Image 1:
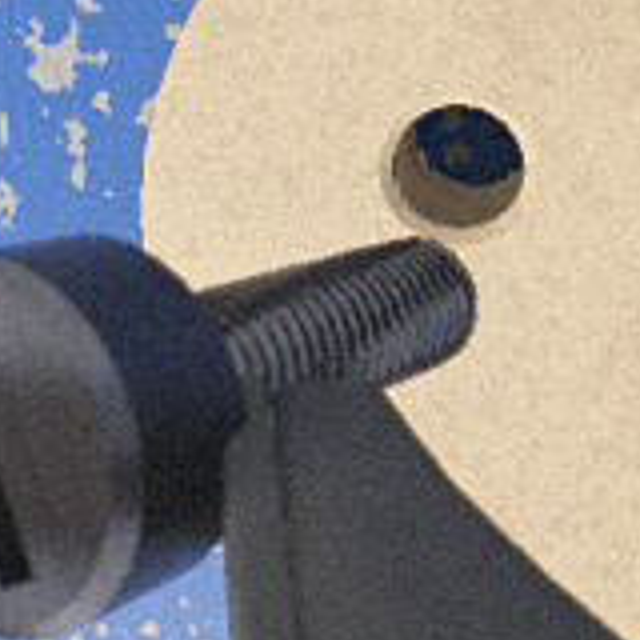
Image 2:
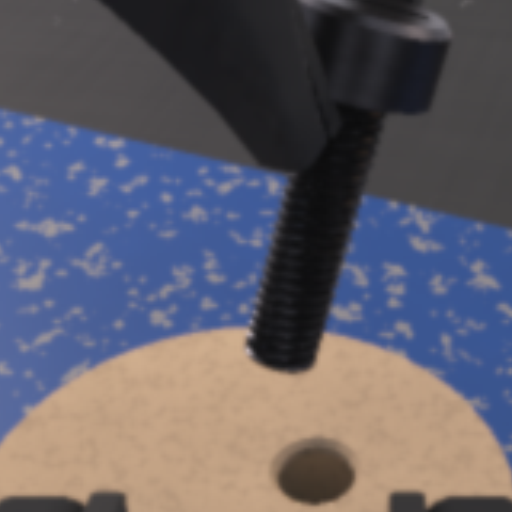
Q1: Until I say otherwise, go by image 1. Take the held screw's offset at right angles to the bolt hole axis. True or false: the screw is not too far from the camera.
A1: False
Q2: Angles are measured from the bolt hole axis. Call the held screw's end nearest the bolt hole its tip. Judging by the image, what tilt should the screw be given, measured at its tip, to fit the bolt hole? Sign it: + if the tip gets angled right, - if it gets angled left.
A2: -21.3°
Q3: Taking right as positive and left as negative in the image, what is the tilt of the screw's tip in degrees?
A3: 21.3°
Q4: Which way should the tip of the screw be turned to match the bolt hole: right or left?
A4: Left
